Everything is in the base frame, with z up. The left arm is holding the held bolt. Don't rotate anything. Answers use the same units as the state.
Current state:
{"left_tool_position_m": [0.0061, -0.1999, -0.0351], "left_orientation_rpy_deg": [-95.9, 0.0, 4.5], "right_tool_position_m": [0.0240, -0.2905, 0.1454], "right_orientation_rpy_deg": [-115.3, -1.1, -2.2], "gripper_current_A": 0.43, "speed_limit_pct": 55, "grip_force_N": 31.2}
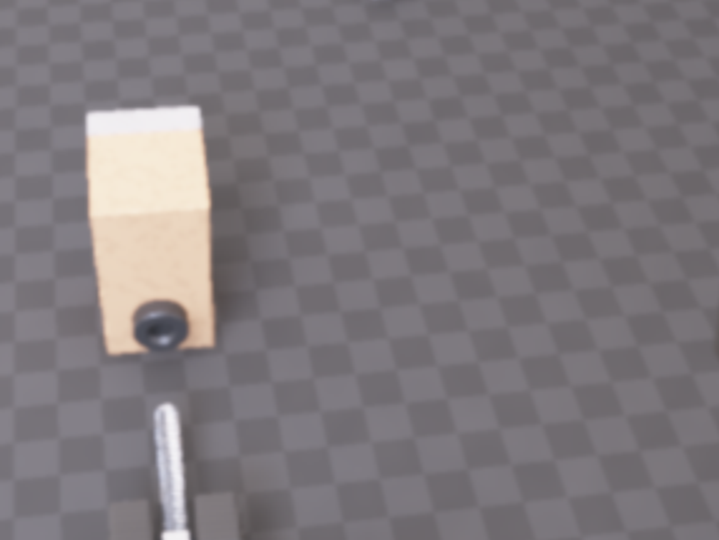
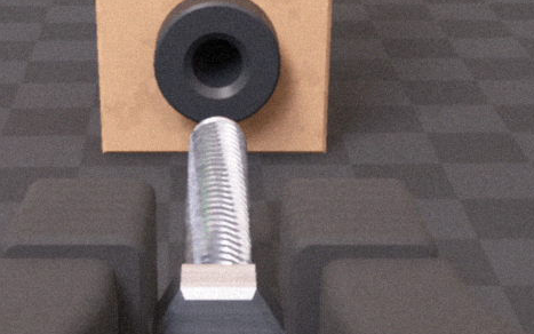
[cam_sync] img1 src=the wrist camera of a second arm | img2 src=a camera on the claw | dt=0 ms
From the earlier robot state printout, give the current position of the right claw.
[0.0240, -0.2905, 0.1454]
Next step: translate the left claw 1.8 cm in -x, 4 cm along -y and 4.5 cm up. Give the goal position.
[-0.0119, -0.2399, 0.0099]
